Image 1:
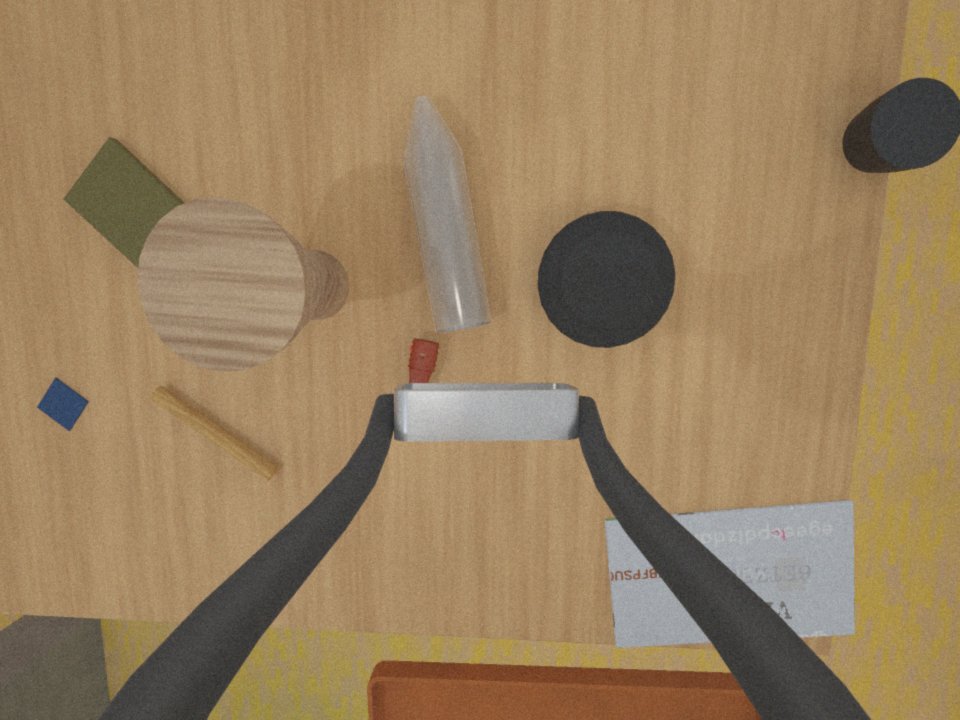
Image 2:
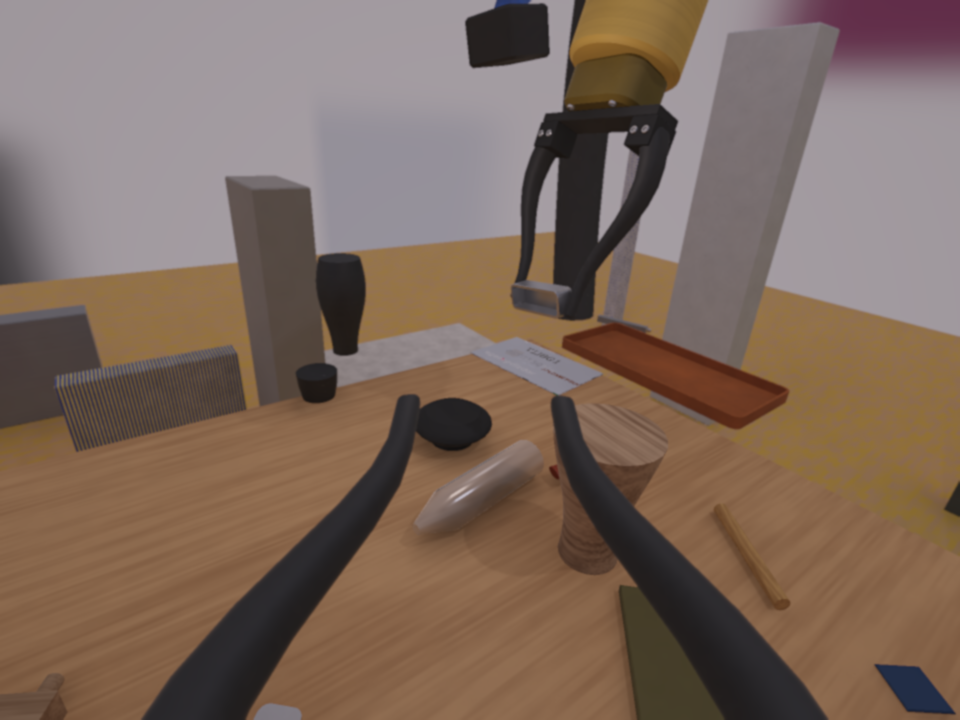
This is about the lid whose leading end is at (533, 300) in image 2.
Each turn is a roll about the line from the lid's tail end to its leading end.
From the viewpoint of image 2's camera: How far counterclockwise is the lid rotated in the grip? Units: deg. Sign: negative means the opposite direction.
5

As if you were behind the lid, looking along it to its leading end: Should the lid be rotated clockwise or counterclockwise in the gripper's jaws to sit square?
Counterclockwise

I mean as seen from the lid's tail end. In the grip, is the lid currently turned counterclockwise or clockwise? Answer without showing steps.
Clockwise
